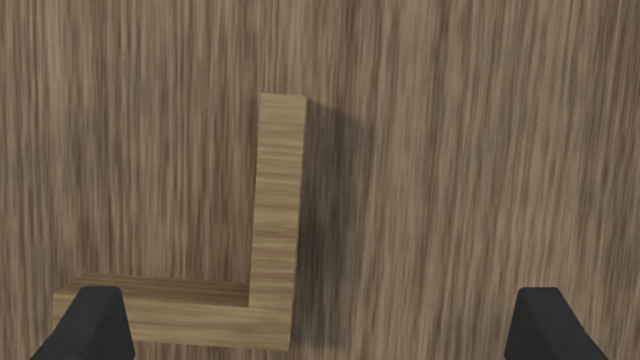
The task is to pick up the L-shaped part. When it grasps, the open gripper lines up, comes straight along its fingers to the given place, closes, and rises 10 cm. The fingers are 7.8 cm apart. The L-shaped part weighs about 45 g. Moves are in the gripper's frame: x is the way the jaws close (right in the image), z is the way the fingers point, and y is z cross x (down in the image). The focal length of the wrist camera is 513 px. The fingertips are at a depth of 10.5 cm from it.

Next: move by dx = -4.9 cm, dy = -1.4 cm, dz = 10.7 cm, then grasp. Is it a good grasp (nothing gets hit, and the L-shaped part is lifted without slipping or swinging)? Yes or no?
No

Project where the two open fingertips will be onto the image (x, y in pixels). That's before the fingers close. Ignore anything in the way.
[86, 92] and [293, 92]
